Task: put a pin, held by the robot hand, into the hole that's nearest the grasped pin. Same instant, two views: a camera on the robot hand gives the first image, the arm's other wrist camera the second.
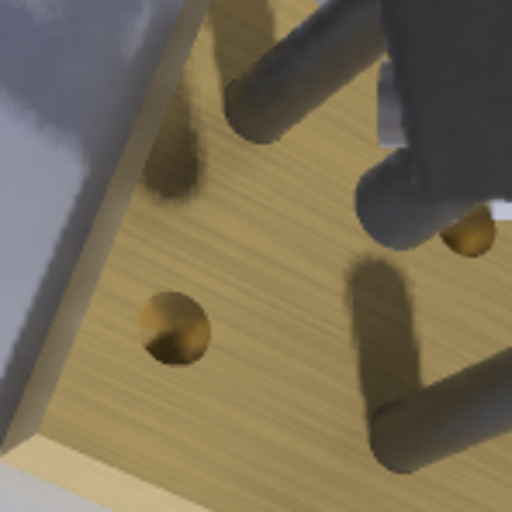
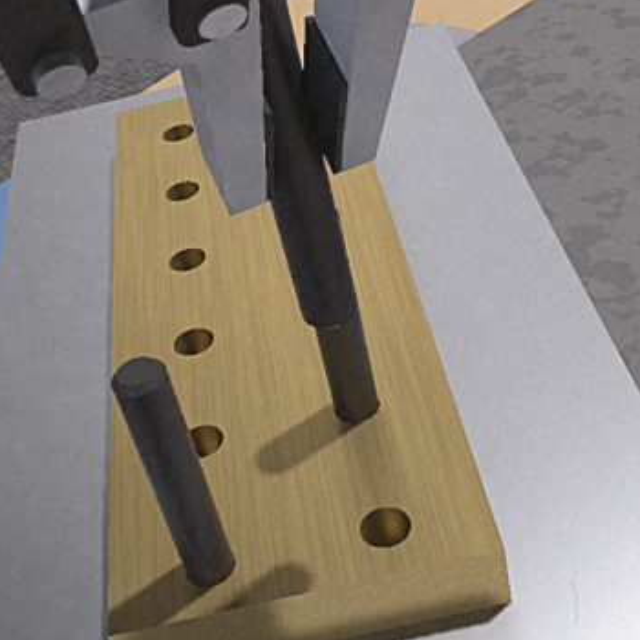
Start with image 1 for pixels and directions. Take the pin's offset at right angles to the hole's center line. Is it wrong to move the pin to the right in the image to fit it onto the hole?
Yes
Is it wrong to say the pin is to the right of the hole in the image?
No
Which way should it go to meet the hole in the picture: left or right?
Left
